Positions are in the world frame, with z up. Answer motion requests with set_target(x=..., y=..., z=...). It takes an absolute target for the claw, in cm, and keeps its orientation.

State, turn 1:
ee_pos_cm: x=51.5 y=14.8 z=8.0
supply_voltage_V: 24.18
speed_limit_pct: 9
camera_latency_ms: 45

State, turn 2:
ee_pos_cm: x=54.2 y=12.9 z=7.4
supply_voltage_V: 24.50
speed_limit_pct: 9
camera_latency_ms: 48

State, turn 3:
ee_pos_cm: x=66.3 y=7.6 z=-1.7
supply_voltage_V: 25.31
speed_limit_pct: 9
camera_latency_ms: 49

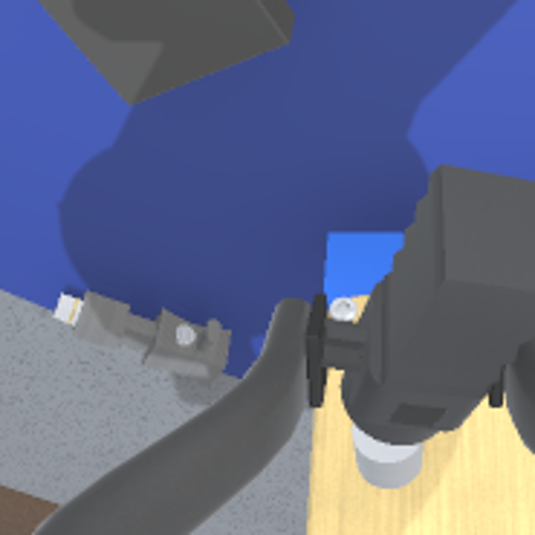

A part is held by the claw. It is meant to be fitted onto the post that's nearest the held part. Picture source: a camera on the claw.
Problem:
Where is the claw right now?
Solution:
x=66.3 y=7.6 z=-1.7
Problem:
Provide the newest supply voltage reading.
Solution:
25.31 V
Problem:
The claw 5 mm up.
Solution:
set_target(x=66.3, y=7.6, z=-1.2)
